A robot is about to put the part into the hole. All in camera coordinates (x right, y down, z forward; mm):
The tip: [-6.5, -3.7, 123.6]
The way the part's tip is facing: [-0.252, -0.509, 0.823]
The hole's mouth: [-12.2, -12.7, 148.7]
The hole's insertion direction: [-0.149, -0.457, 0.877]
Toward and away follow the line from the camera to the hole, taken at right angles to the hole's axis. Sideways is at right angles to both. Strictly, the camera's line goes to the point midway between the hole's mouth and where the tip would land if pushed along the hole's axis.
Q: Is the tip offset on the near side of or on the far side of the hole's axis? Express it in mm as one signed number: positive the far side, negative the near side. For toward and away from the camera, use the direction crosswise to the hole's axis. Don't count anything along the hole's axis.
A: -3.3
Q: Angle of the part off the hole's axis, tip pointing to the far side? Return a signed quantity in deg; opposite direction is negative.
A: -5
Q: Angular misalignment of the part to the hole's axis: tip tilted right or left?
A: left
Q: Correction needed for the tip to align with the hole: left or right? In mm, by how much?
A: 2.3 mm left
